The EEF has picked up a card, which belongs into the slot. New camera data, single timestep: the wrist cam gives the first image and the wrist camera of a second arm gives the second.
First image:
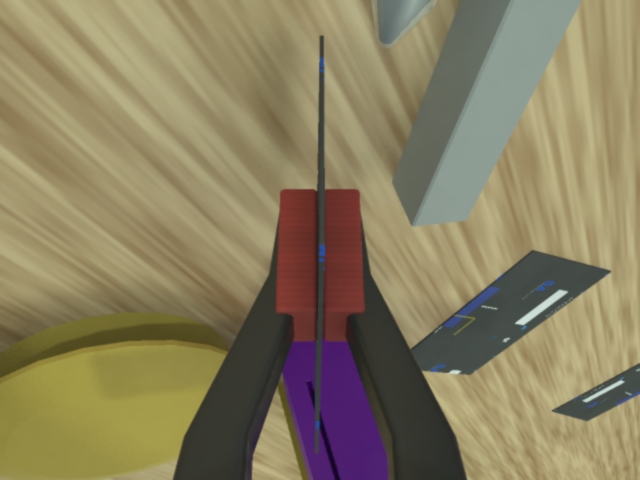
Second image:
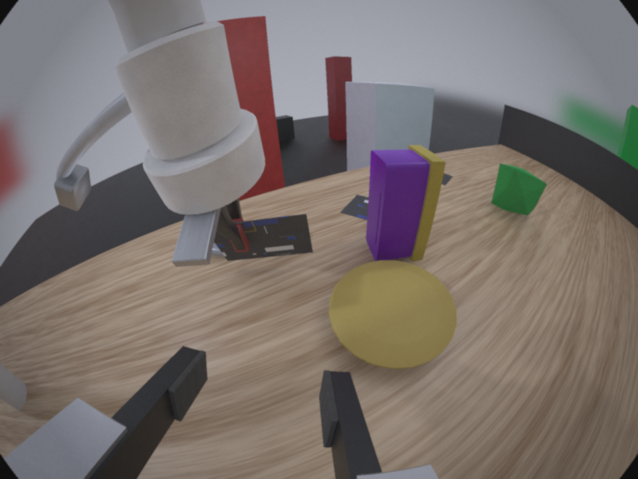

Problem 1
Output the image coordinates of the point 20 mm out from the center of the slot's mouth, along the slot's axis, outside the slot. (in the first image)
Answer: (328, 431)
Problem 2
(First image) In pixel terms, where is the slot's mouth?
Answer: (329, 453)
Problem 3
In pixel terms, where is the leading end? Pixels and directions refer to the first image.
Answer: (316, 358)
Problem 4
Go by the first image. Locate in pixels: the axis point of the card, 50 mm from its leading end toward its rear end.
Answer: (319, 247)
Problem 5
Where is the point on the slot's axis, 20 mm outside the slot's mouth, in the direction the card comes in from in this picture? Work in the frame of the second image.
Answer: (355, 223)
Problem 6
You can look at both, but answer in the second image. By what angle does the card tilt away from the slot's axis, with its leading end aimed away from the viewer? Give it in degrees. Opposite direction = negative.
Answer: -4
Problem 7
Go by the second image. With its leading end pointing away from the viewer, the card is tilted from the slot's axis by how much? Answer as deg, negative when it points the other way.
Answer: -4
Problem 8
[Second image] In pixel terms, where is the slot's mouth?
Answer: (378, 221)
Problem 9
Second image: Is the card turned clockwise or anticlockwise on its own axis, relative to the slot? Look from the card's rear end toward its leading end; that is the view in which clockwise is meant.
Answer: clockwise
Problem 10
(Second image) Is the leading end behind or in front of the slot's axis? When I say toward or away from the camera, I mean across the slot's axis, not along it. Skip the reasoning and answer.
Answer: behind
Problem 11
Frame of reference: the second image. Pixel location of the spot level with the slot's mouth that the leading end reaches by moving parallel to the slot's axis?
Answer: (377, 227)
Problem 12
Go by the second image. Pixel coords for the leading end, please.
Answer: (310, 235)
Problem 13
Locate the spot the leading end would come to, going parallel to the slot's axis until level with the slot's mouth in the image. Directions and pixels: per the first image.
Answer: (324, 435)
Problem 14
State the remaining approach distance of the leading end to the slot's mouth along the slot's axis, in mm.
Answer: 59.7 mm
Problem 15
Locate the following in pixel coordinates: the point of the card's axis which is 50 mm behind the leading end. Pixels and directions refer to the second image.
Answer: (253, 241)
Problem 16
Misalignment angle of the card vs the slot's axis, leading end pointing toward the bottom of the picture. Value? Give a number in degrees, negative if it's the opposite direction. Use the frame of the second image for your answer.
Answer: 1
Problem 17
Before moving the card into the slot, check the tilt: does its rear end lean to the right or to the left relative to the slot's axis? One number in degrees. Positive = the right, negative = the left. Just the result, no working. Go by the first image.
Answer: 3
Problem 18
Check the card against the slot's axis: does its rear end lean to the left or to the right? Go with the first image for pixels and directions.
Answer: right
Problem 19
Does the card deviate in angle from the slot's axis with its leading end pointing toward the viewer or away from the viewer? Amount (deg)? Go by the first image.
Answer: toward, 3 deg
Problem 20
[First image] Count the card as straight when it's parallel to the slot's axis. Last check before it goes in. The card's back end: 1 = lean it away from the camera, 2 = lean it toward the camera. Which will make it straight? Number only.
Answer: 2
